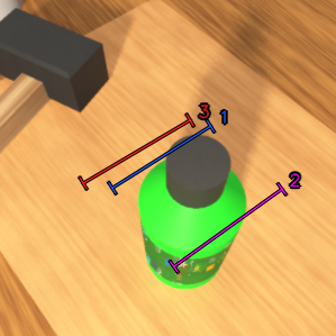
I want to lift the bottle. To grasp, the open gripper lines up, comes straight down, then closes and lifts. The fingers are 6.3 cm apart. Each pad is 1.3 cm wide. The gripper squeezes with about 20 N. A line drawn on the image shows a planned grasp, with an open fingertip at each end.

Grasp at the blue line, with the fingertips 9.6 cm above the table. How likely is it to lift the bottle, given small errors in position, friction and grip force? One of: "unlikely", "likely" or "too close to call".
unlikely
